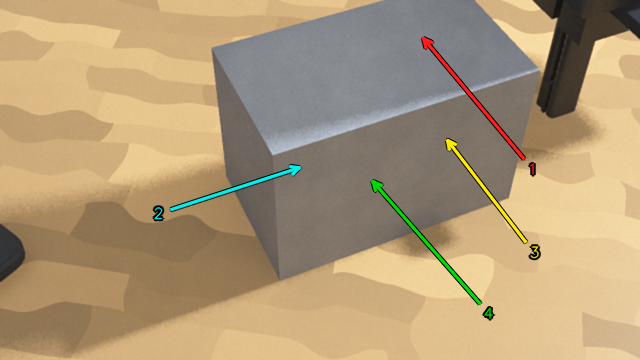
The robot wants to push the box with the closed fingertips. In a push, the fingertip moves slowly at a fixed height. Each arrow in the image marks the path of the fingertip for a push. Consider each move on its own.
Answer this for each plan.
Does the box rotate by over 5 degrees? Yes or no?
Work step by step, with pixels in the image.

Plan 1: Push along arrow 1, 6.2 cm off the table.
Center of mass: [369, 127]
Path: [523, 158] to [423, 38]
Looking along the push, its line passes 3.4 cm right of the center of mass.
Pushing on the right turns it counterclockwise.
Answer: Yes

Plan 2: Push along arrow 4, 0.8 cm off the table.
Center of mass: [369, 127]
Path: [479, 303] to [373, 181]
The line of the push goes through the center of mass.
That leaves almost no lever to turn it.
Answer: No

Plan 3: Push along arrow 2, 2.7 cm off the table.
Center of mass: [369, 127]
Path: [171, 209] to [299, 167]
Looking along the push, its line passes 0.1 cm left of the center of mass.
That leaves almost no lever to turn it.
Answer: No
